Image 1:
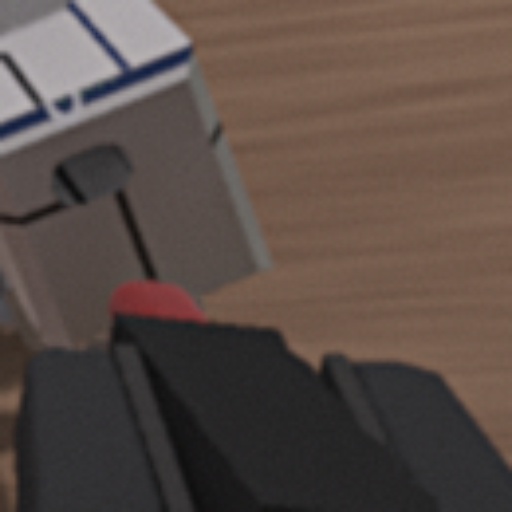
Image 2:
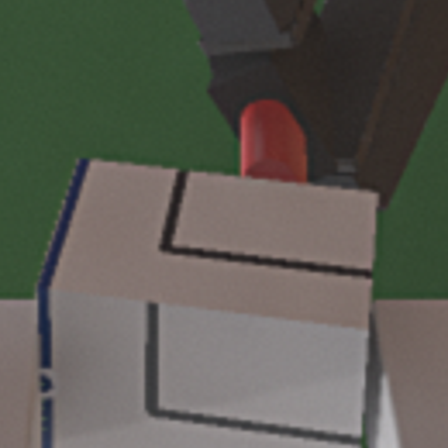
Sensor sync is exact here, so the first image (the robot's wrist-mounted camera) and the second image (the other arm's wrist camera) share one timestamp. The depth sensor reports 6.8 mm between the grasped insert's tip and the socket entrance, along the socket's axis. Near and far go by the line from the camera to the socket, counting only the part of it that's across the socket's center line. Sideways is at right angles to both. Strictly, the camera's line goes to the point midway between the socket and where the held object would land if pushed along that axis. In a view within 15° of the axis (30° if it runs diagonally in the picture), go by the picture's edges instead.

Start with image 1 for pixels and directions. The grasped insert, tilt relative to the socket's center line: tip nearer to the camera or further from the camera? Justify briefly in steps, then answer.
If it were straight, the grasped insert would be seen about 41° from end-on
It's seen about 34° from end-on
Its back end leans 41 - 34 = 7° nearer to the camera, so its tip points further from the camera
Final answer: Further
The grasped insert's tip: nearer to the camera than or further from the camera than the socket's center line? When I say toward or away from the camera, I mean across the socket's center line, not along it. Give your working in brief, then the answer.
Image 1: tip at [148, 306], socket at [92, 174]
Image 2: tip at [275, 189], socket at [165, 241]
Let g be the gap along the axis, d the offset away from image 1's camera, and s the offset to the right in image 1
s ≈ -2.6 mm
In image 1 it looks 10.3 mm out along the axis: 0.61 g + 0.8 d + 0.01 s = 10.3
In image 2 it looks 7.9 mm across the axis (right is positive): 1.0 d - 0.04 s = 7.9
Solving: g = 6.7 mm, d = 7.8 mm
Final answer: Further
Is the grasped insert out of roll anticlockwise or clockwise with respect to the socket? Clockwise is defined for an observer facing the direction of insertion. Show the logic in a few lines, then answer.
Across its tip, its midline runs from [107, 302] to [189, 310]
Matched to the socket, that would run from [109, 322] to [187, 290]
So it's rolled about 30° clockwise
Final answer: Clockwise
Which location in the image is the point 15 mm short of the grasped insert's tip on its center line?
[232, 412]
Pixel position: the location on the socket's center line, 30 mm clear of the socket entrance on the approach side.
[272, 417]
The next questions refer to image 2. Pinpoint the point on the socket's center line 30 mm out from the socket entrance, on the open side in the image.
[215, 31]
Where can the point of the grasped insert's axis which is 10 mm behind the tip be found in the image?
[272, 116]
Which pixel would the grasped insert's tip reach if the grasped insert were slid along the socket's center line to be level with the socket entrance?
[266, 245]
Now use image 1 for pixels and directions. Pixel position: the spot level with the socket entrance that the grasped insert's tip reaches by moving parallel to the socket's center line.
[113, 257]
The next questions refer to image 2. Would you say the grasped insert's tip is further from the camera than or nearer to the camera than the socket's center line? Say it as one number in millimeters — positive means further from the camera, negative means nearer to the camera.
-1.9
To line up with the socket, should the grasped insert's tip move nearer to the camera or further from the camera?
Further
